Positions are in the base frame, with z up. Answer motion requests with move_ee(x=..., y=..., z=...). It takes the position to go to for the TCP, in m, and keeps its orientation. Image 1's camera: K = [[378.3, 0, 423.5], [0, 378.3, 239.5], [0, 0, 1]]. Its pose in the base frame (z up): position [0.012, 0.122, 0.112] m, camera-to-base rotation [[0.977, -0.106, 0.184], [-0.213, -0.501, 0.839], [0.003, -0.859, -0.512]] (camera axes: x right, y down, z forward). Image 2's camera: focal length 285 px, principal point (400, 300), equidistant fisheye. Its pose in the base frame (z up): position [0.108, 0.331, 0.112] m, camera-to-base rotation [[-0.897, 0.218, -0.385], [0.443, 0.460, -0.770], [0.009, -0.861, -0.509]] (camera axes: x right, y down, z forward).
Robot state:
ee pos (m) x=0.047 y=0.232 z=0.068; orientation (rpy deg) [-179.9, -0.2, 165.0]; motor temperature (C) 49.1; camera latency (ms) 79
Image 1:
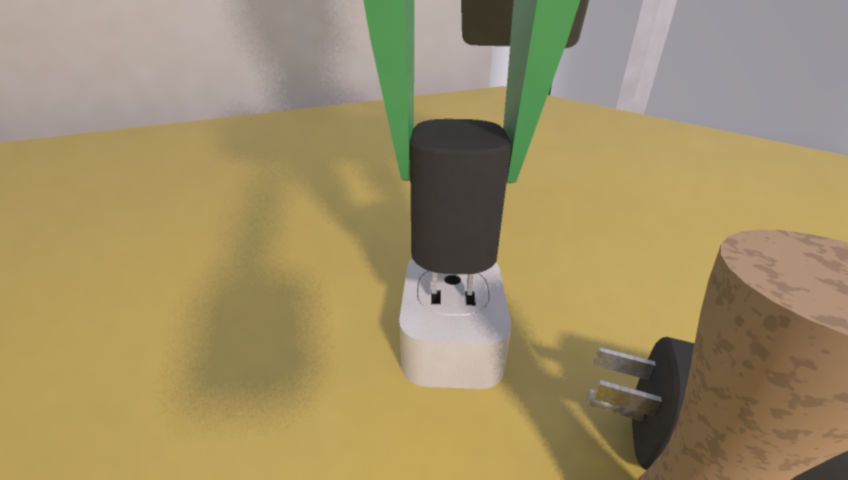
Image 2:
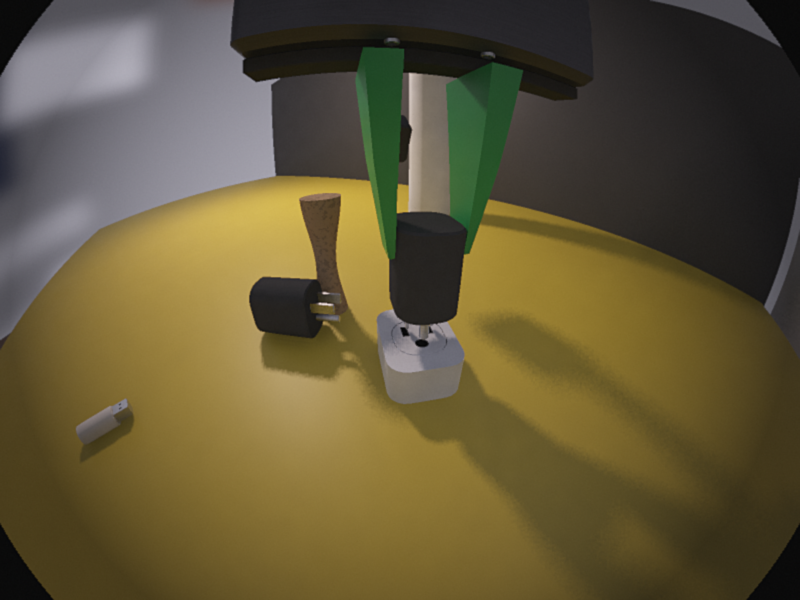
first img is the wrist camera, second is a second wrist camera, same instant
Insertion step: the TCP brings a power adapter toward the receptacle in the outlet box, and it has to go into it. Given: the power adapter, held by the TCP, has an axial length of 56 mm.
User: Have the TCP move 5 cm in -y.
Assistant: move_ee(x=0.047, y=0.182, z=0.068)

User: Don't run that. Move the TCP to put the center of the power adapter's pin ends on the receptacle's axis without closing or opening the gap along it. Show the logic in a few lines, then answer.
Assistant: Now at x=0.047 y=0.232 z=0.068
Move by x=0.001 y=0.000 z=0.000
x: 0.047 + 0.001 = 0.048
y: 0.232 + 0.000 = 0.232
z: 0.068 + 0.000 = 0.068
Answer: move_ee(x=0.048, y=0.232, z=0.068)
